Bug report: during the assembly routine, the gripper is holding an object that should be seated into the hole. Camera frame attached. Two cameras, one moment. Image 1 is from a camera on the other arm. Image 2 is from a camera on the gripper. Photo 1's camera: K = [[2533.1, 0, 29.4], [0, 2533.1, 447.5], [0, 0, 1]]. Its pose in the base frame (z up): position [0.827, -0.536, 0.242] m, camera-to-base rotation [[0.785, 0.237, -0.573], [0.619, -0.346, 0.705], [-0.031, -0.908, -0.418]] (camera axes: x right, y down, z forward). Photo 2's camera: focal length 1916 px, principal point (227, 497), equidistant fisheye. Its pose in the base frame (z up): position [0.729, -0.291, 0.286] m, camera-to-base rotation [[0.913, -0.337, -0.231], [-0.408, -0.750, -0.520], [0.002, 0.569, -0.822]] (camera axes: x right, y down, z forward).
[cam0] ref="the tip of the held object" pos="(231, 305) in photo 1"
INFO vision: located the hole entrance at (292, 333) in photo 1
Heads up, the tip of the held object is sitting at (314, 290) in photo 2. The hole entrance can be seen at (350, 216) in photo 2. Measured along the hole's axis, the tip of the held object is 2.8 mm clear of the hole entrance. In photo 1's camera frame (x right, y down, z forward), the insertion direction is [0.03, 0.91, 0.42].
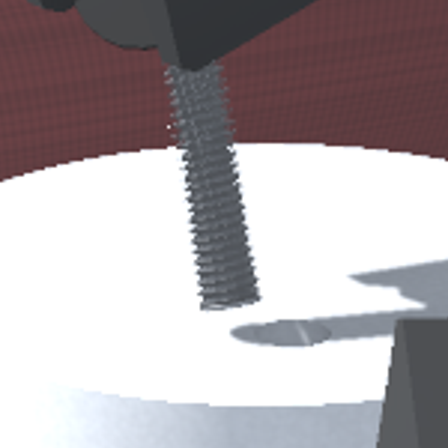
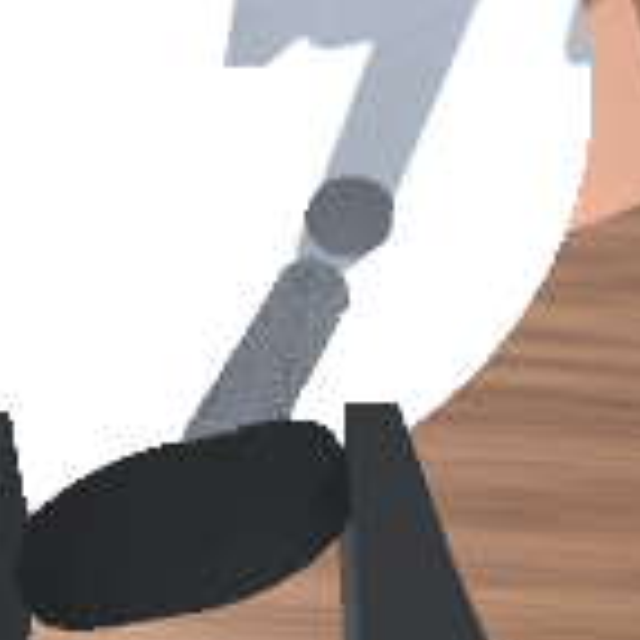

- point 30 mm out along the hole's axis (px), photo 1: (297, 12)
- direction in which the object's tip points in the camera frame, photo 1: [0.17, 0.97, 0.16]
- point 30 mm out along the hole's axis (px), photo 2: (377, 427)
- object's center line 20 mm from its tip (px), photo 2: (237, 424)
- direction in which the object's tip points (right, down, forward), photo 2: [0.30, -0.55, 0.78]
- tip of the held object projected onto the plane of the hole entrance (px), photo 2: (313, 273)
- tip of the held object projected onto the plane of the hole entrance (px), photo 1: (231, 334)
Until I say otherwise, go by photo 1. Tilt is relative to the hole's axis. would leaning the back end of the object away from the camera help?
no
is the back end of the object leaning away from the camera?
yes
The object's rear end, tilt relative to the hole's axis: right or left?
left
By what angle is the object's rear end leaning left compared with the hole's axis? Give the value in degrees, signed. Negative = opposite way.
+9
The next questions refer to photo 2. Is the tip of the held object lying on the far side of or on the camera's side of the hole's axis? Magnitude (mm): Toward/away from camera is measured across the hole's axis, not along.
5 mm to the far side
